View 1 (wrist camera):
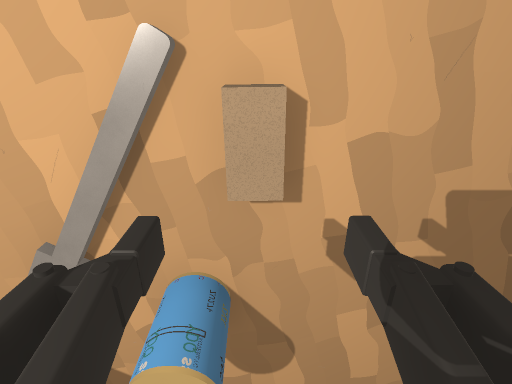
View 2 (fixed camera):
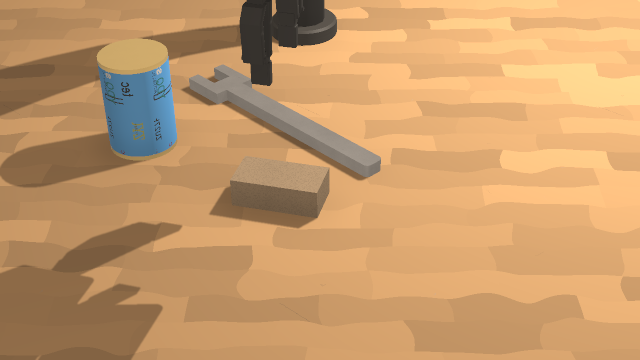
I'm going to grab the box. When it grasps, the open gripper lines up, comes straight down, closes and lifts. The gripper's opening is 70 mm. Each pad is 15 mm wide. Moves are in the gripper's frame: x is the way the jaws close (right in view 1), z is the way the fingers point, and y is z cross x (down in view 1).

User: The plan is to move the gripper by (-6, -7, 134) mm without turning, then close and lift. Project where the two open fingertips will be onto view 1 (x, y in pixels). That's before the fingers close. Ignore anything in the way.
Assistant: (203, 136) and (290, 136)

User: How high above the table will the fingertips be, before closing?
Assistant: 19 mm

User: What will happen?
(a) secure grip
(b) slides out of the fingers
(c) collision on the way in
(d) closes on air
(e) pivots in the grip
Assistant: a
